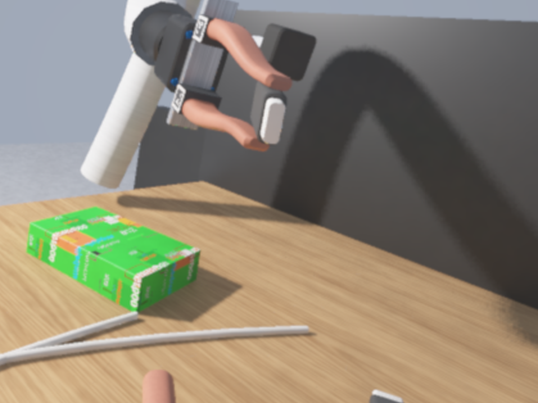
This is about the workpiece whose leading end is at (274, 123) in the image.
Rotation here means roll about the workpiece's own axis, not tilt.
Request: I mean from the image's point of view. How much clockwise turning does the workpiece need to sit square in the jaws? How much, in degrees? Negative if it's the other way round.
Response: 8.6

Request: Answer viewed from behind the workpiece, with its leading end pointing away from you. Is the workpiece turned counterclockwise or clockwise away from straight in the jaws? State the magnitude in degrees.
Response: clockwise, 8.6°

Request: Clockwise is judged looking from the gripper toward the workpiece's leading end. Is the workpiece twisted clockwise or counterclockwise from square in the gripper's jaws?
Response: clockwise

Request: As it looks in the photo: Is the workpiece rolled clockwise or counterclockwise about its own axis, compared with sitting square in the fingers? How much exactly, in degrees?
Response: counterclockwise, 8.6°
